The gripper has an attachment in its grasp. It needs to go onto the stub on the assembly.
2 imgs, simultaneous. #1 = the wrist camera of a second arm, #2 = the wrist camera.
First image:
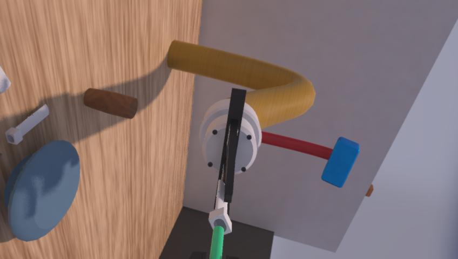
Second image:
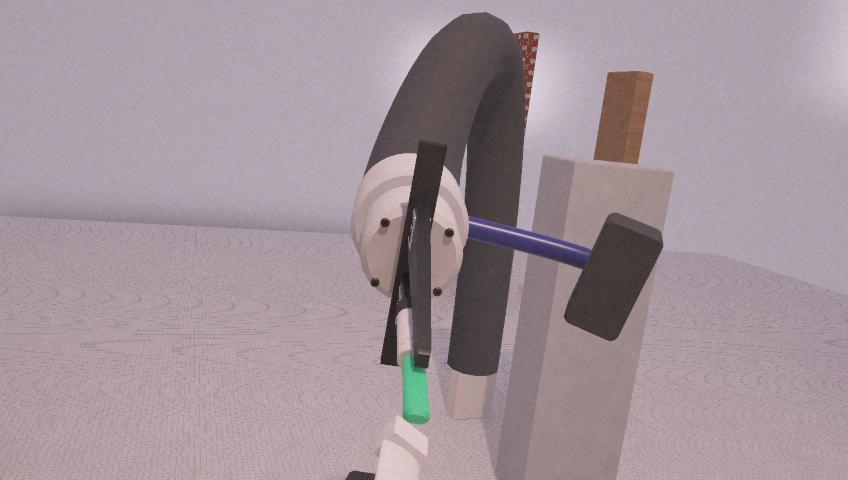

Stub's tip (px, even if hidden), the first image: (218, 230)
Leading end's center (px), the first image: (220, 225)
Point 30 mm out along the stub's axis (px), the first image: (221, 202)
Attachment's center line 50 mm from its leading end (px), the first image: (222, 190)
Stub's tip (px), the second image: (416, 418)
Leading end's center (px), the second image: (403, 436)
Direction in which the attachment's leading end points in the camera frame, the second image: [0.06, -0.32, 0.94]
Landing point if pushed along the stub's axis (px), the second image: (402, 414)
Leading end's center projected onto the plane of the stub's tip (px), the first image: (218, 237)
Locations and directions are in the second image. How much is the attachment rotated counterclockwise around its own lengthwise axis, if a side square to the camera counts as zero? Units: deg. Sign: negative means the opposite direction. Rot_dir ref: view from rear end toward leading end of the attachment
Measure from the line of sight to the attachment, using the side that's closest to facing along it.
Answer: -34
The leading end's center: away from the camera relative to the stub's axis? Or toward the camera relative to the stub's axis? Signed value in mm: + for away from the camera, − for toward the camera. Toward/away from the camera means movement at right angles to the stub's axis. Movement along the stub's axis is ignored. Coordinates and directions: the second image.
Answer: -1.7
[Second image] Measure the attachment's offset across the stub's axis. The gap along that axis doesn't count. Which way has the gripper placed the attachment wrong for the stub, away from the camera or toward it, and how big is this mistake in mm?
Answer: Toward the camera, 1.7 mm.
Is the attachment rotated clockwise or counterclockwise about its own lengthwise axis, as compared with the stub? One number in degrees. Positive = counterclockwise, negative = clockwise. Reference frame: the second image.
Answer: -31
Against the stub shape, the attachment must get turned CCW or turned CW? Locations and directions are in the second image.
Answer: CCW
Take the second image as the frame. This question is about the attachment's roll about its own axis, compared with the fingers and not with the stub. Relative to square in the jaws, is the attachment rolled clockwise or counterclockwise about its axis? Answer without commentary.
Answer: Clockwise
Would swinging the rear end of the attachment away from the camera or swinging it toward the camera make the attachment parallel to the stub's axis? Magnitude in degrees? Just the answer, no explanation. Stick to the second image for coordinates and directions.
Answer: Away, 1 deg
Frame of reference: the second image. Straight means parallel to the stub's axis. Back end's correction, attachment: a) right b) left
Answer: a
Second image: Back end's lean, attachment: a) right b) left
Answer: b
